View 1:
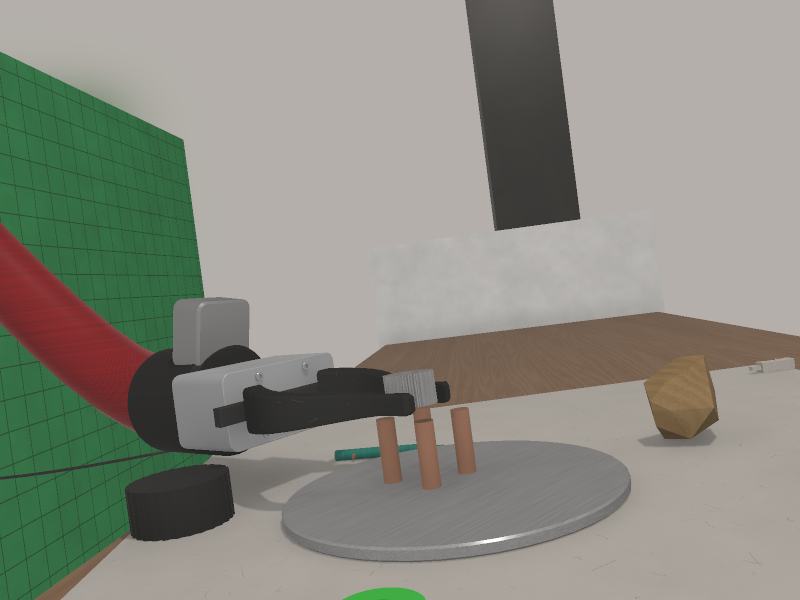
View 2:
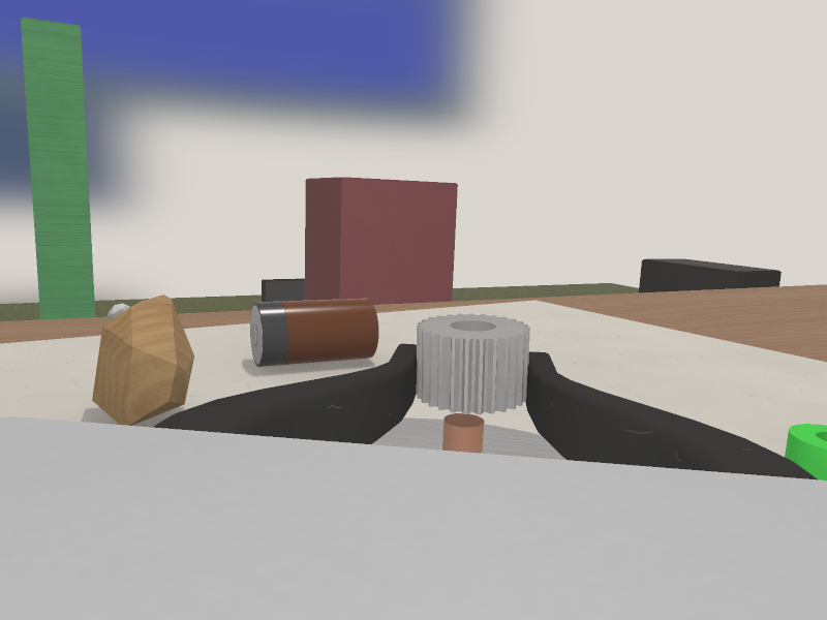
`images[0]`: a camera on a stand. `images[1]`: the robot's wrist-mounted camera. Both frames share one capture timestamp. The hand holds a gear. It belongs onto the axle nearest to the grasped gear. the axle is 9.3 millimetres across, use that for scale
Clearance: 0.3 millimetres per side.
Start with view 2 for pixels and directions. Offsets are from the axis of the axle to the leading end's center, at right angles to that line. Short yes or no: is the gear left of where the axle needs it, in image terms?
No
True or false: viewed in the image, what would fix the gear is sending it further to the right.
False
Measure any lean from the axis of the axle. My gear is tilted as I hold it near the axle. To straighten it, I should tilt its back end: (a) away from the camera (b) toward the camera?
a
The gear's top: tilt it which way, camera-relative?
Away from the camera.
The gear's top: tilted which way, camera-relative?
Toward the camera.
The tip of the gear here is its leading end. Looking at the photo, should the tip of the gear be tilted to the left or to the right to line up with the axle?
To the left.
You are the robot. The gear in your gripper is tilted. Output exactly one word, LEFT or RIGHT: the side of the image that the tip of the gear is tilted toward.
RIGHT
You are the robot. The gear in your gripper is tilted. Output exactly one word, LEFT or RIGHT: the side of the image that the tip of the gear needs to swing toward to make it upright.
LEFT
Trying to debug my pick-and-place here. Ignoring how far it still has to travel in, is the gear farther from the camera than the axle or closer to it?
Closer
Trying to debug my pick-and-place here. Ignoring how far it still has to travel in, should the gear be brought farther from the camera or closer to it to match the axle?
Farther
